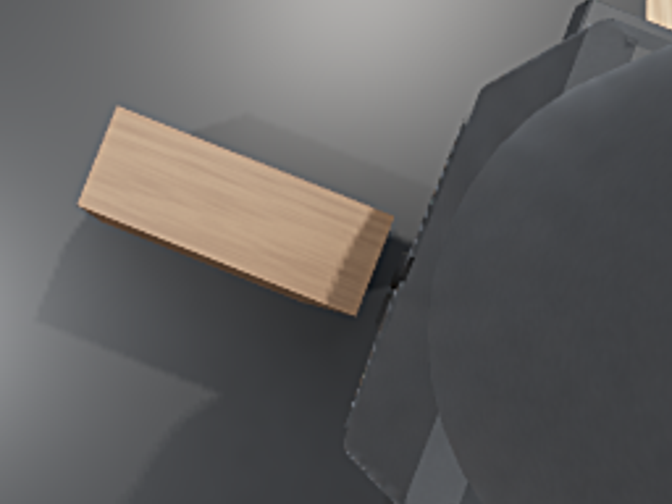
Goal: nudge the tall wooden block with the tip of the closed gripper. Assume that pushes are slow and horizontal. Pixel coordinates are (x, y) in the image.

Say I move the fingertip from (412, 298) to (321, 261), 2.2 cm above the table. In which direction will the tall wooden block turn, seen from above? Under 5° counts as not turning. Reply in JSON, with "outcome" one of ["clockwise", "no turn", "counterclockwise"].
{"outcome": "no turn"}
